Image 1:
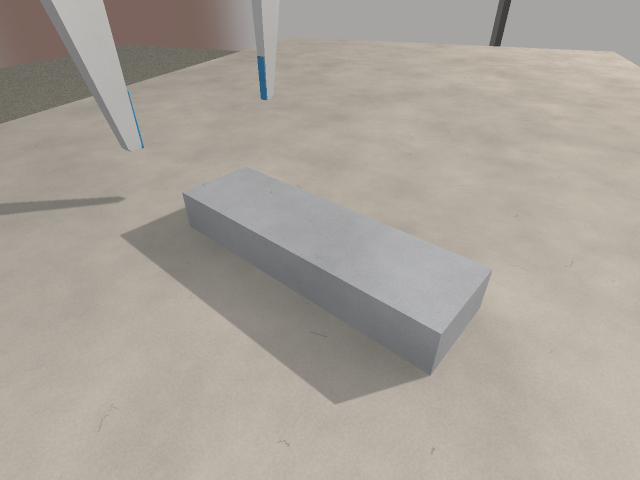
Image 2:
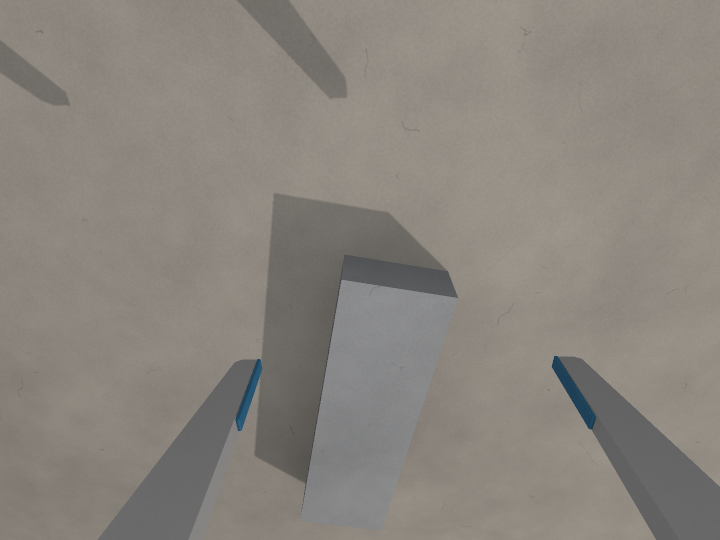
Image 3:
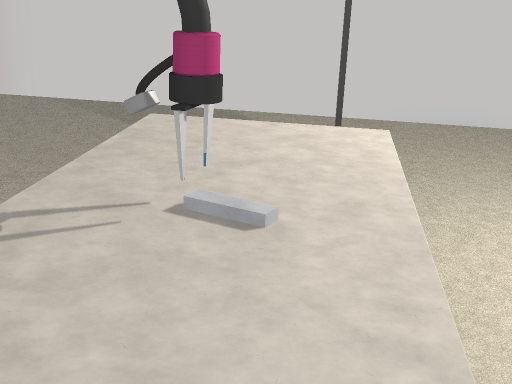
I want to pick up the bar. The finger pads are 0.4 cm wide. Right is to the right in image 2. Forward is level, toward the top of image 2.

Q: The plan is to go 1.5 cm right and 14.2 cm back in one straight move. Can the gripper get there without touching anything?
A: Yes
